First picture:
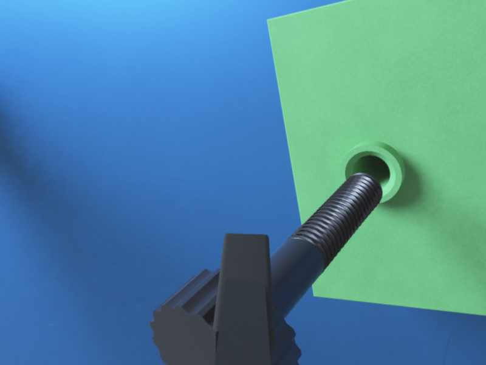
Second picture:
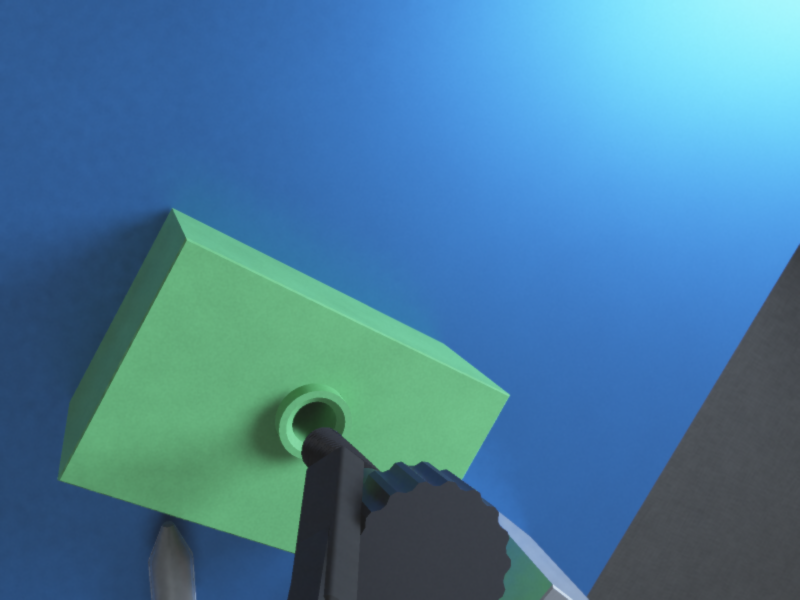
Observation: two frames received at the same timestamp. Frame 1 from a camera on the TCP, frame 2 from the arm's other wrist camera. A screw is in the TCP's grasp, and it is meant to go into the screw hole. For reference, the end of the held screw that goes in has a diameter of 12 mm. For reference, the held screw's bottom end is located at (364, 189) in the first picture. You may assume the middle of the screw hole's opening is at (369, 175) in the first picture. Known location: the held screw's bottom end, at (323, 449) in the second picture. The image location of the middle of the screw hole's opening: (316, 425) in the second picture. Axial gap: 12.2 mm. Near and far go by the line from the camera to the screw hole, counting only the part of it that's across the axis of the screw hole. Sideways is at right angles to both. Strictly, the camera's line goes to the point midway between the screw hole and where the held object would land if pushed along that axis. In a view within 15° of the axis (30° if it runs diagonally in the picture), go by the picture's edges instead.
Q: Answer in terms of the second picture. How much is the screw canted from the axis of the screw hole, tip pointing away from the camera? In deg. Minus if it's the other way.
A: +11
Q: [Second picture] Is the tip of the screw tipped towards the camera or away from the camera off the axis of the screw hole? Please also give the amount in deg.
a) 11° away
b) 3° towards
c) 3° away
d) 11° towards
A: a
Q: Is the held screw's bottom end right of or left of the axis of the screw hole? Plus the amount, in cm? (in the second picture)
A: Left, 0.16 cm
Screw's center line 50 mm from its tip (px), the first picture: (277, 286)
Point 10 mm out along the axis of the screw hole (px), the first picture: (361, 185)
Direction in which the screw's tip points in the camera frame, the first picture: [0.59, -0.44, 0.68]
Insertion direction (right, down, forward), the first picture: [0.48, -0.33, 0.81]
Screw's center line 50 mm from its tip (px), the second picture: (381, 515)
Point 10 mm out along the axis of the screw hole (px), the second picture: (325, 441)
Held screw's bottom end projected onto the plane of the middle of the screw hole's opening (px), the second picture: (311, 429)
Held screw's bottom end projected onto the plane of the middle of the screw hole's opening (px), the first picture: (374, 176)
